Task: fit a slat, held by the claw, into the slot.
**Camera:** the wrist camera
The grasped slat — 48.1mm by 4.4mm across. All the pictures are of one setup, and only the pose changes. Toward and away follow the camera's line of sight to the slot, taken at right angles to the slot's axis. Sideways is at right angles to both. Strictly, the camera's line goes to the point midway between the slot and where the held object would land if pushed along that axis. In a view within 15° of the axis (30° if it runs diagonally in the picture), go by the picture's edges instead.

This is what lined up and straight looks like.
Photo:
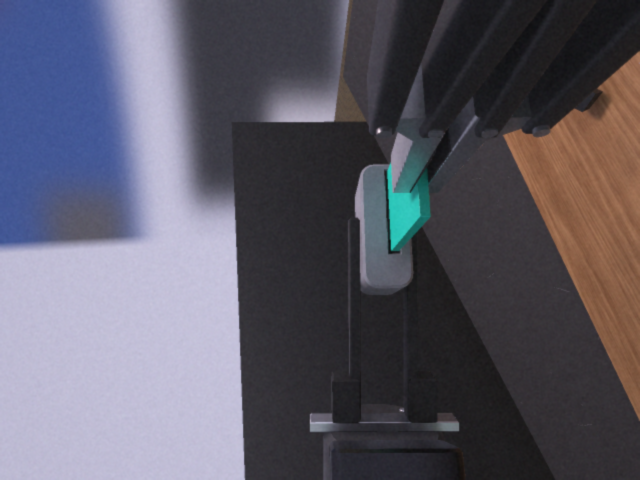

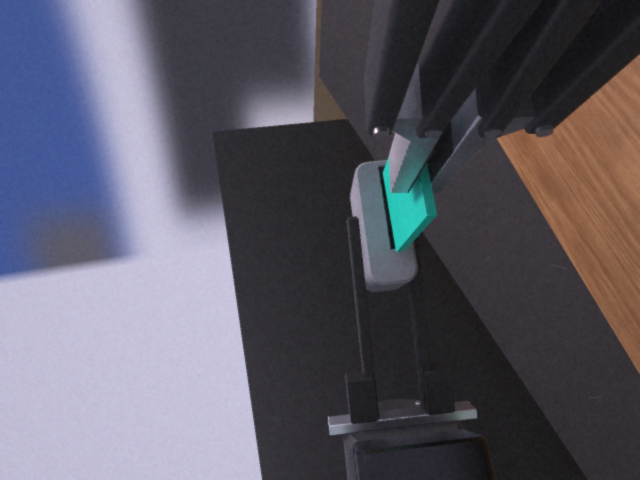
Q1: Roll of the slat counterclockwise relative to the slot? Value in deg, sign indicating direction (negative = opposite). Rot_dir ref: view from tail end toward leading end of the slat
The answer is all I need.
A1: 1
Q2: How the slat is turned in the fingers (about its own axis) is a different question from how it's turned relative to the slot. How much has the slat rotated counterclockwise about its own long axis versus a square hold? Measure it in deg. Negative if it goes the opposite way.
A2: 6
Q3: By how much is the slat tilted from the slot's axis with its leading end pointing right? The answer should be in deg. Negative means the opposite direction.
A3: 0
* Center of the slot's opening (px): (390, 206)
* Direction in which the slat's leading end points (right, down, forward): [0.01, 0.24, 0.97]

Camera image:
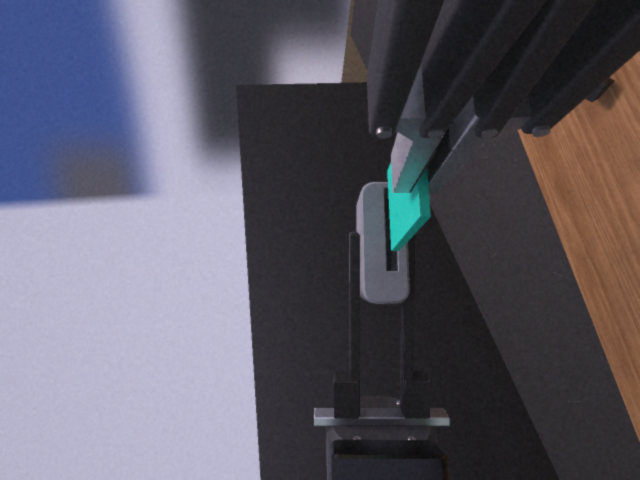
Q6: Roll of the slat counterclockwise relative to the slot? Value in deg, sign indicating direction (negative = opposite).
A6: 0
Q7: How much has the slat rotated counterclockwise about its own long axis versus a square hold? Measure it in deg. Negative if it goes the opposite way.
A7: 0
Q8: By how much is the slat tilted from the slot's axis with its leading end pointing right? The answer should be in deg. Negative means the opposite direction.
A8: -1
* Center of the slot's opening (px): (391, 228)
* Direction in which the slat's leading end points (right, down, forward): [0.01, 0.23, 0.97]

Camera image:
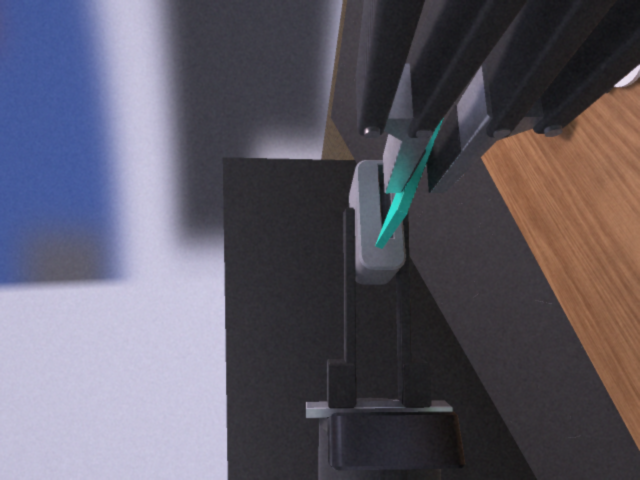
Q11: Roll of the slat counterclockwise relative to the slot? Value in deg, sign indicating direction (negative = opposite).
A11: -23
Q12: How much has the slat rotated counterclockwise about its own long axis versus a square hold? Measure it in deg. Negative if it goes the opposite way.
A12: -23
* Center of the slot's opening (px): (385, 200)
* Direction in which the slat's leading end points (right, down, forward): [0.01, 0.23, 0.97]

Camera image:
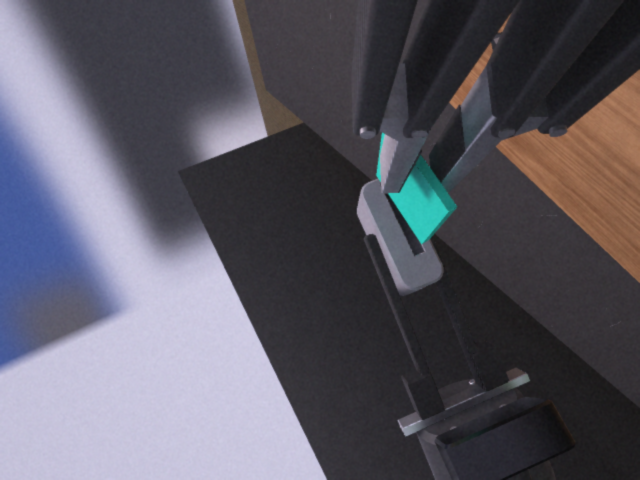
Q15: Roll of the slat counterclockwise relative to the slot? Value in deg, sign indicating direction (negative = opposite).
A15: 7
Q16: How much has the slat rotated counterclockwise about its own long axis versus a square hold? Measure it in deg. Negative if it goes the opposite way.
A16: 29
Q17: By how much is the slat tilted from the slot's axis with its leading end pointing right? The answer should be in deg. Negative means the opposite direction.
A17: 3
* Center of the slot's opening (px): (402, 216)
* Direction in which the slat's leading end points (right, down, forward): [0.10, 0.20, 0.98]

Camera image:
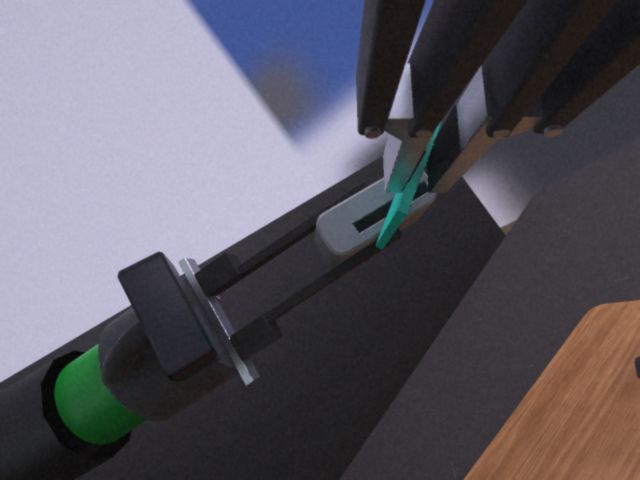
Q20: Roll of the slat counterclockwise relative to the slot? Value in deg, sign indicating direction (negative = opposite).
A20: 36
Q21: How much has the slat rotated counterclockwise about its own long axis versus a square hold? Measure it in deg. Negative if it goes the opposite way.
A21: -23
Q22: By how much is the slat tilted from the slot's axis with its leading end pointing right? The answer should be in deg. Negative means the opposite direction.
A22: 2
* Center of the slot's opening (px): (392, 206)
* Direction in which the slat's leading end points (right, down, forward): [0.01, 0.23, 0.97]
